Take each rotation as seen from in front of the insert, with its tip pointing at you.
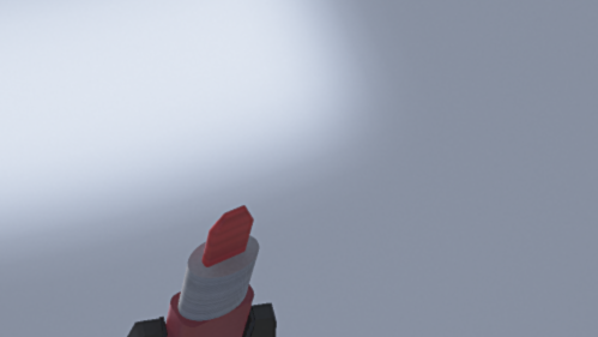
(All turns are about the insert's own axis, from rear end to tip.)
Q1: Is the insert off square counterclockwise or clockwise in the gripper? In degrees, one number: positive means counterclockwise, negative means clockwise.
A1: 18
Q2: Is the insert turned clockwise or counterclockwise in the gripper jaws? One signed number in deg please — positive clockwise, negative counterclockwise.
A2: -18
